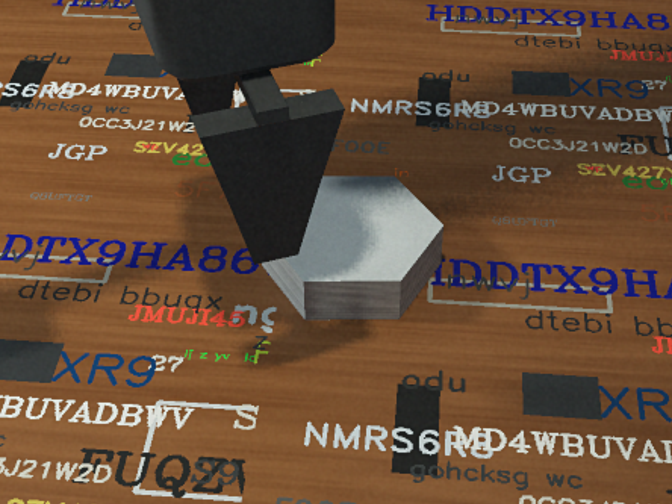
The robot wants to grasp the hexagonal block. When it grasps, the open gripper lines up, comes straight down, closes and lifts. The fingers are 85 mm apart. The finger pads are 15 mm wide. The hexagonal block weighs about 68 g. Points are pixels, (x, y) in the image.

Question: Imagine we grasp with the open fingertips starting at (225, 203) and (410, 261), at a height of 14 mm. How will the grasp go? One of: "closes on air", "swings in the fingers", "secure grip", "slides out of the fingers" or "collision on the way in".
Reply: collision on the way in
